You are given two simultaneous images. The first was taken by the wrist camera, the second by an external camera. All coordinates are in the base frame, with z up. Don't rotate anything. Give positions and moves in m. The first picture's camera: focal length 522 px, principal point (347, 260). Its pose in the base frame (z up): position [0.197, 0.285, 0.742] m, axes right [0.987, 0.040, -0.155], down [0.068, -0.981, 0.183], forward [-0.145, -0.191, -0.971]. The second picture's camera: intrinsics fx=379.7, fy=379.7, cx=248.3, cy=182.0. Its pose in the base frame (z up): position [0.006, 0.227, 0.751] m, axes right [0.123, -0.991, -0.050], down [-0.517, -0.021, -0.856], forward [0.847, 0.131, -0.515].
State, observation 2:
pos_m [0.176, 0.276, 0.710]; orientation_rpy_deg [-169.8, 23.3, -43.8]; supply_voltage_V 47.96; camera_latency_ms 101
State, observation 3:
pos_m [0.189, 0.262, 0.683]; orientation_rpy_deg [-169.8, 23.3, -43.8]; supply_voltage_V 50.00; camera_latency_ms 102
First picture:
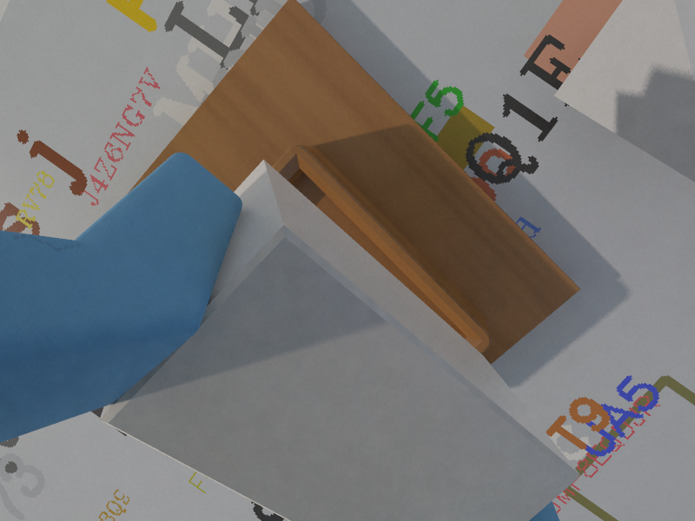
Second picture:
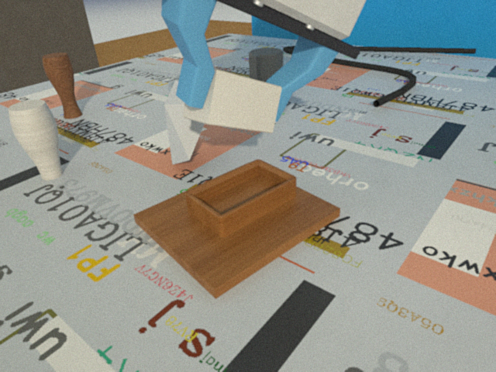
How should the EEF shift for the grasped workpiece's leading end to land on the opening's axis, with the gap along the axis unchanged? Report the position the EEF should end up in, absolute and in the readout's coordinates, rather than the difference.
[0.184, 0.257, 0.683]
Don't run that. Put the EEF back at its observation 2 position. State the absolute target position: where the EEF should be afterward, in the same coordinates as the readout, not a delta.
[0.176, 0.276, 0.710]
